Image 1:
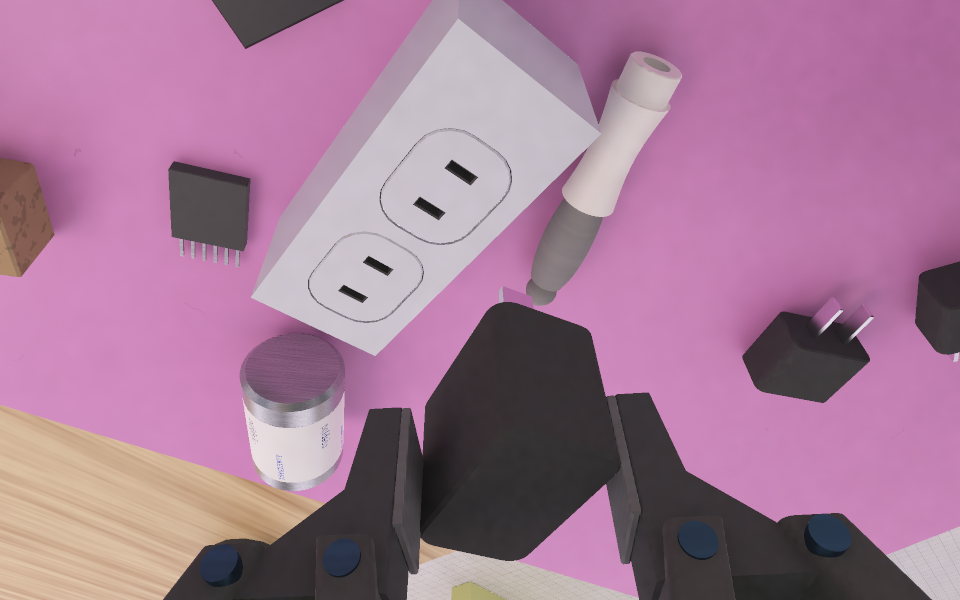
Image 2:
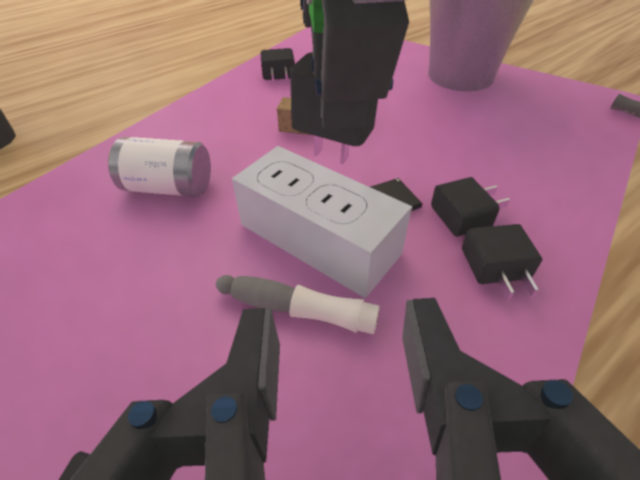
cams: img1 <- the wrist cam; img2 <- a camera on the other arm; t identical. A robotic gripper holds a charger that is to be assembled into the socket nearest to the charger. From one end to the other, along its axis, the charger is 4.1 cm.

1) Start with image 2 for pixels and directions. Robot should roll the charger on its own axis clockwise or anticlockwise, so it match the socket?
clockwise
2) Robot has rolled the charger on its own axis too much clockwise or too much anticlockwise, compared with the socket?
anticlockwise
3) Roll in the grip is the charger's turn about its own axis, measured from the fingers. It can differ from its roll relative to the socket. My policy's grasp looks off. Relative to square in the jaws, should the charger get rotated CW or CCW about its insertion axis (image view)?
CCW
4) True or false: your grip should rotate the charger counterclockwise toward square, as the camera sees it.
True
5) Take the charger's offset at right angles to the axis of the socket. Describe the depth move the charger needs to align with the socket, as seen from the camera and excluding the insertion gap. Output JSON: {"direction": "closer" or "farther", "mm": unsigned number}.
{"direction": "farther", "mm": 11.5}
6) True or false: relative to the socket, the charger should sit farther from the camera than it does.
True
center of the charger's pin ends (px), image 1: (499, 315)
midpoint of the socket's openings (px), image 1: (445, 191)
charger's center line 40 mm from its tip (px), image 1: (513, 501)
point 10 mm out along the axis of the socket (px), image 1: (444, 215)
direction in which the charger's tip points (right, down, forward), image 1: [-0.02, -0.65, 0.76]
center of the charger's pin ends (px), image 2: (331, 157)
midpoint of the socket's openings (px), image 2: (336, 203)
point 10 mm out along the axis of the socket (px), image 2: (336, 188)
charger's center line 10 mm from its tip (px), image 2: (332, 137)
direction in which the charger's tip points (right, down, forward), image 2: [-0.02, 0.69, 0.72]
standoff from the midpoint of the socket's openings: 38.2 mm
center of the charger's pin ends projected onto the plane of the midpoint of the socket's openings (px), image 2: (330, 218)
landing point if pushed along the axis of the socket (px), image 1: (492, 202)
